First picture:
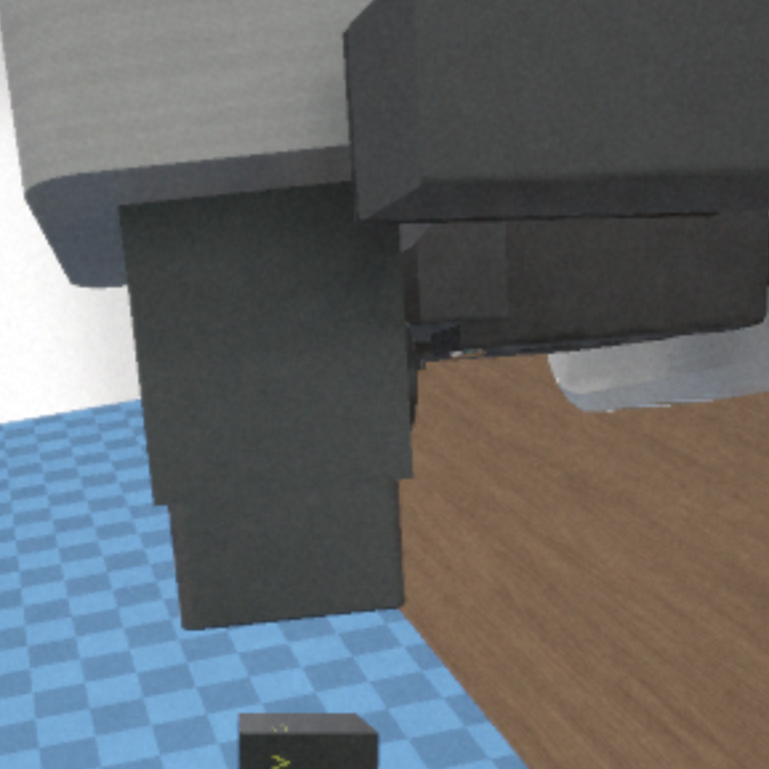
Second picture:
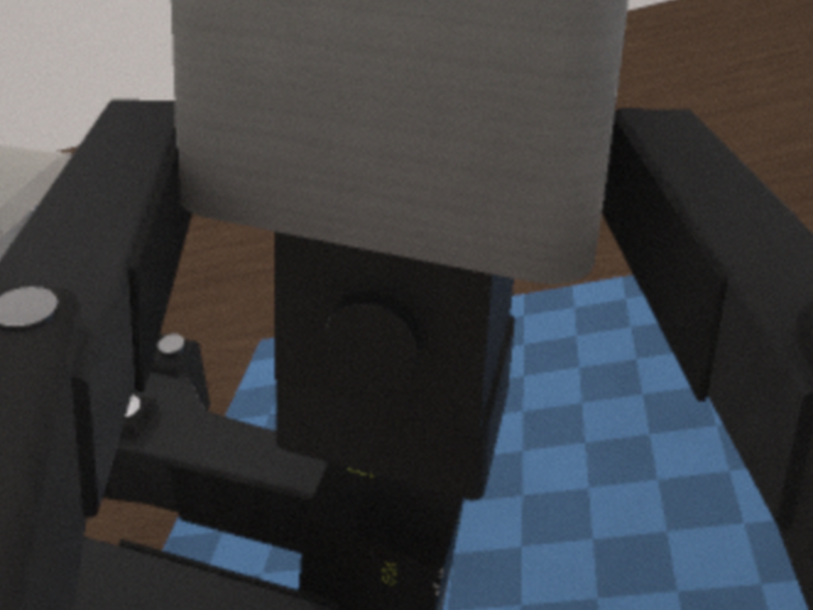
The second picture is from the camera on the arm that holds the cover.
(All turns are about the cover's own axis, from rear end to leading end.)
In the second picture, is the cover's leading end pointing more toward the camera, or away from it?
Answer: away
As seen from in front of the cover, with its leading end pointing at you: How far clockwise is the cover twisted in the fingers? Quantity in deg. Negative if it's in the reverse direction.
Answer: -18
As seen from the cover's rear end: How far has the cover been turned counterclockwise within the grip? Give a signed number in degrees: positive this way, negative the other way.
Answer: -18
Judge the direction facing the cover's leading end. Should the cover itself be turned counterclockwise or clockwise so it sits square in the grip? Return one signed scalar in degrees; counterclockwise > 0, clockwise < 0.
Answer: -18
